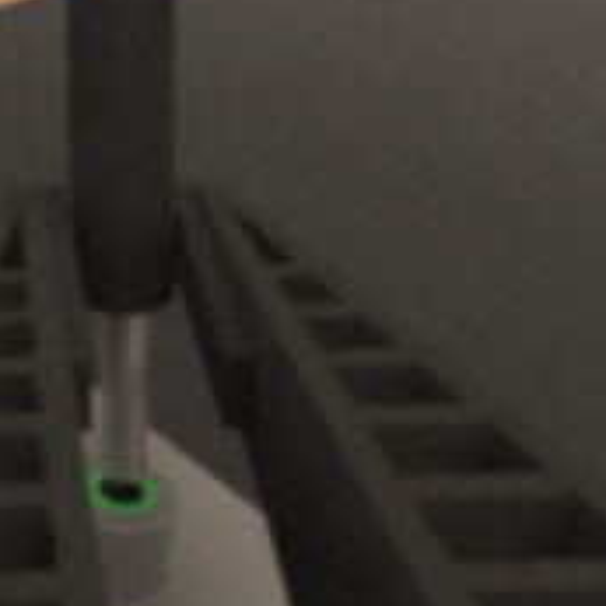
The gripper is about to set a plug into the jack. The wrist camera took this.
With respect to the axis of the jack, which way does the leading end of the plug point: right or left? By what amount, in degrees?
right, 7.9°

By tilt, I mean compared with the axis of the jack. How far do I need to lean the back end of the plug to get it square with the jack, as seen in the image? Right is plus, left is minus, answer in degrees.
7.9°

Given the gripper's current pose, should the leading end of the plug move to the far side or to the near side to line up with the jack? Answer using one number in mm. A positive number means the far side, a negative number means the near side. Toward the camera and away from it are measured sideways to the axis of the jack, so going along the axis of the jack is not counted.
+0.6

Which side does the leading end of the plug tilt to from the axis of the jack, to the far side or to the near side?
near side

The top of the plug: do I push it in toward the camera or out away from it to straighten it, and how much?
In toward the camera, 2.7 degrees

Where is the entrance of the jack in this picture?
(121, 490)

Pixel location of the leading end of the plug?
(124, 475)

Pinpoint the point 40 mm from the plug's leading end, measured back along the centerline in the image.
(120, 45)

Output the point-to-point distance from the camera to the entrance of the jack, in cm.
13.6 cm

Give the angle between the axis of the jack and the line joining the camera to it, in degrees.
53.7°

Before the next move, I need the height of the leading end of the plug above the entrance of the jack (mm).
2.1 mm

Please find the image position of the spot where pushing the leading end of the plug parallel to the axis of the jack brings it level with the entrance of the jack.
(122, 494)
